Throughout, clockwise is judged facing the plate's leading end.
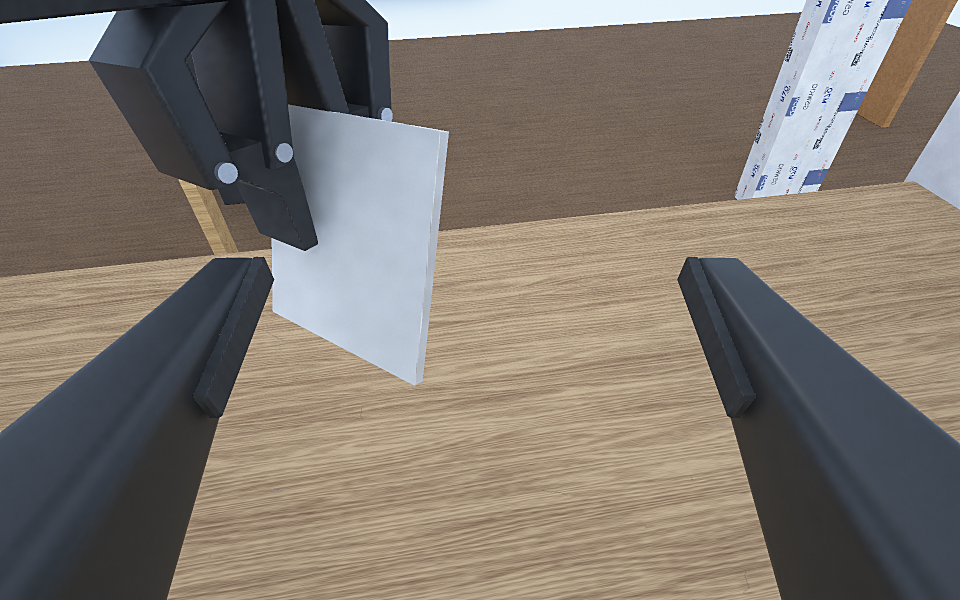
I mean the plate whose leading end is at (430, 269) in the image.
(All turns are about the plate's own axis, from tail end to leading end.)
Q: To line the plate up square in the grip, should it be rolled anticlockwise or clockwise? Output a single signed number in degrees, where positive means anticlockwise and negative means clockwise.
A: 17.8
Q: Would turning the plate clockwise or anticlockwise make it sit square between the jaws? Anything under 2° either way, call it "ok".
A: anticlockwise
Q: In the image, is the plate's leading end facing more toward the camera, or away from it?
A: toward
